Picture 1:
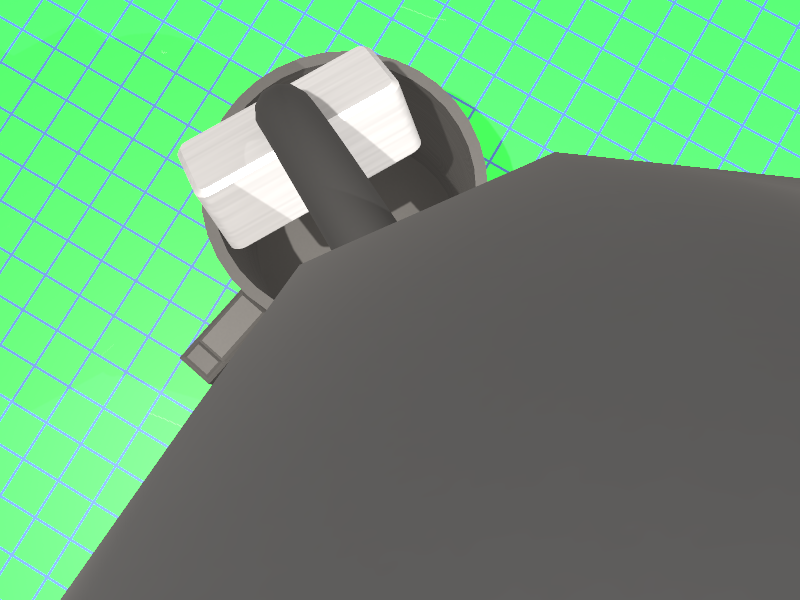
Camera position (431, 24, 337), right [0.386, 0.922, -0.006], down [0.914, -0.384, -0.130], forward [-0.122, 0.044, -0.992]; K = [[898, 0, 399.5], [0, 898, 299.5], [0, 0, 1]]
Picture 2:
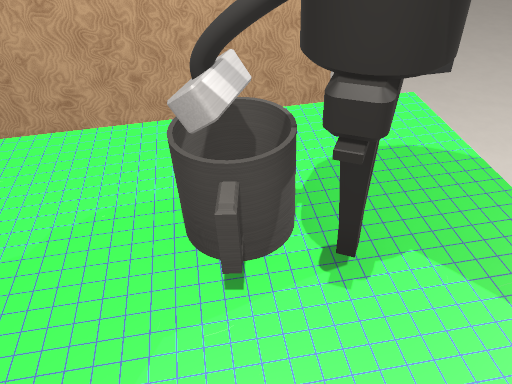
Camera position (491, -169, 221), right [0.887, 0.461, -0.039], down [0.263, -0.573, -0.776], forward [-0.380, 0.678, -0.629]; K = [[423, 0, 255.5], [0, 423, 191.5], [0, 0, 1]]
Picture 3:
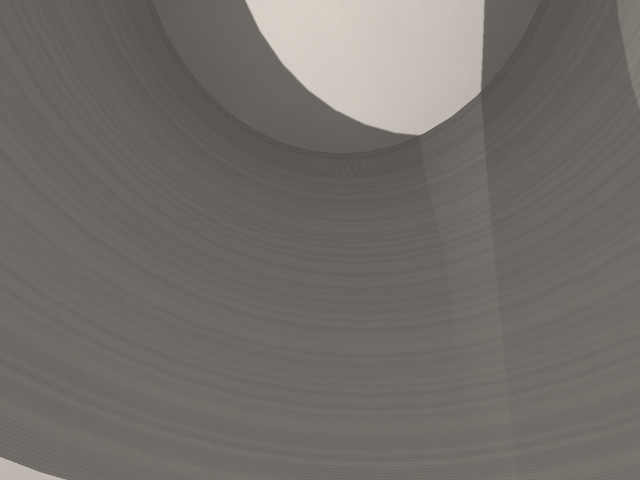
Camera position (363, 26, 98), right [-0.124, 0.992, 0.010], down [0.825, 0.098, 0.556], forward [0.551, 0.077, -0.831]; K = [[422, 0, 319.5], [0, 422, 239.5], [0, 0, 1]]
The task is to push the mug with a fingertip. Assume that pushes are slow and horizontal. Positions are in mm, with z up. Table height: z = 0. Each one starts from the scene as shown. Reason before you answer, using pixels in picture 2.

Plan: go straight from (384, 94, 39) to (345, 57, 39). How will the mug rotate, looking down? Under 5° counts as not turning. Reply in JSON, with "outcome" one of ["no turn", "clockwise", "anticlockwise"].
Center of mass: (236, 190)
Path: (297, 143) to (231, 155)
Looking along the push, its line passes 36 mm right of the center of mass.
Pushing on the right turns it counterclockwise.
Answer: {"outcome": "anticlockwise"}

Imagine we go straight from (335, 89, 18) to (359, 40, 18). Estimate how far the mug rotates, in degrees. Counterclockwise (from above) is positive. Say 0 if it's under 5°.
Center of mass: (236, 190)
Path: (242, 154) to (239, 195)
The line of the push goes through the center of mass.
That leaves almost no lever to turn it.
Answer: 0
